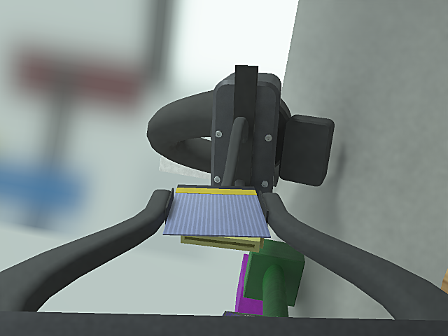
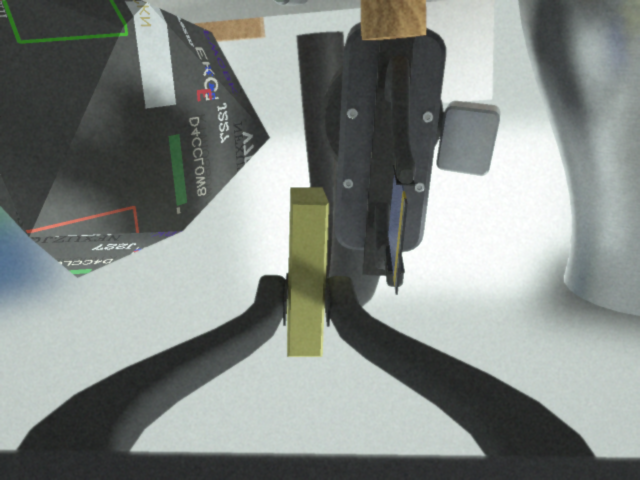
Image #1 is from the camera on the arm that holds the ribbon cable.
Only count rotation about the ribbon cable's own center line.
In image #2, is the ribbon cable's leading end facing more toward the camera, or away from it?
toward
